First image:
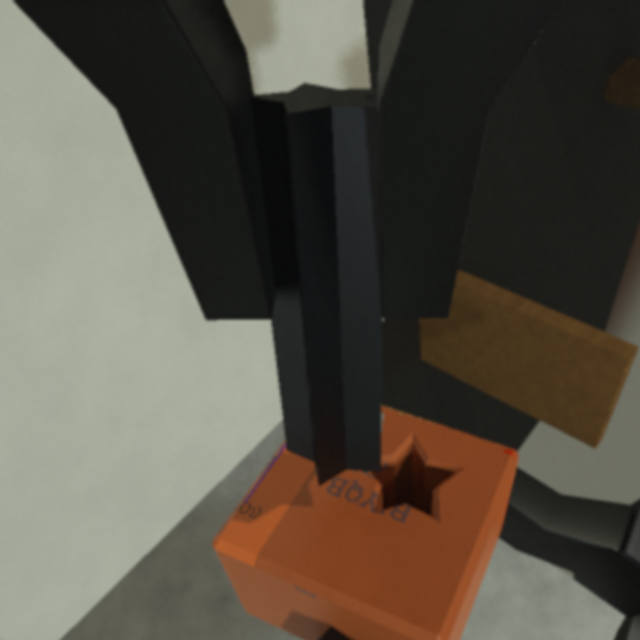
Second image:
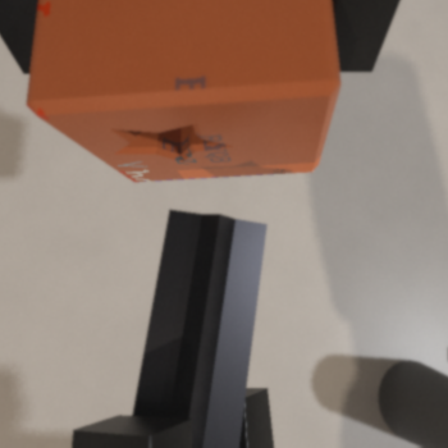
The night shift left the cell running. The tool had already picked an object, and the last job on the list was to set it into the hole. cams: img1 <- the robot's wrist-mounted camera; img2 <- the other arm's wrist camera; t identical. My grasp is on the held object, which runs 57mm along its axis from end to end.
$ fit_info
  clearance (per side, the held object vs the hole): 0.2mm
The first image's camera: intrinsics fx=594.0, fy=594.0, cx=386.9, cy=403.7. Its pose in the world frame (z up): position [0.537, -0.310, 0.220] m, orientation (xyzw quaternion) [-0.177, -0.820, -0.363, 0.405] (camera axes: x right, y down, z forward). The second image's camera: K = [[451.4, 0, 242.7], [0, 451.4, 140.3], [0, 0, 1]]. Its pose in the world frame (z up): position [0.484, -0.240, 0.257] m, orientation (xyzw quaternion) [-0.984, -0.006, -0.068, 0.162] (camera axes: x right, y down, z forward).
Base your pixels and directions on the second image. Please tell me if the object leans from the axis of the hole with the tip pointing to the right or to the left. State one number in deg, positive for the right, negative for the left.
10
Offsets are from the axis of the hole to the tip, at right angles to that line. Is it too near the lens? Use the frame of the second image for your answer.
No
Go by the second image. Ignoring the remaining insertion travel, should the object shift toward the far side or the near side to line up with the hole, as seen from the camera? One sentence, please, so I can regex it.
It should shift toward the near side.
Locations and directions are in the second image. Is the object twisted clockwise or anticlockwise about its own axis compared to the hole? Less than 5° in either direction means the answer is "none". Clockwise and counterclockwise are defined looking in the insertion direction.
anticlockwise
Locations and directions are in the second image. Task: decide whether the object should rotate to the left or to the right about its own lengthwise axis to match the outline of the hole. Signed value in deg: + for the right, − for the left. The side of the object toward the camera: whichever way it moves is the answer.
25
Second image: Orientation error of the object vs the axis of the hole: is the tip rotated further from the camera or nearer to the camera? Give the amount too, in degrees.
5° nearer
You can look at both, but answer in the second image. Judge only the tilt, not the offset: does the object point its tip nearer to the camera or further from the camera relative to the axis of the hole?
nearer
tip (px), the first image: [338, 450]
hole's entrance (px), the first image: [408, 477]
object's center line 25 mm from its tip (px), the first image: [332, 328]
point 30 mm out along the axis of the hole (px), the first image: [409, 367]
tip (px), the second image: [218, 217]
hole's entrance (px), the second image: [168, 144]
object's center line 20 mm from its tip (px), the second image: [200, 334]
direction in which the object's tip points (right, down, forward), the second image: [0.14, -0.96, 0.24]
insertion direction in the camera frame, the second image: [-0.04, -0.95, 0.31]
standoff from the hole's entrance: 11.3 mm
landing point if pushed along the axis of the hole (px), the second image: [216, 158]
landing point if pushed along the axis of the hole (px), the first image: [343, 486]
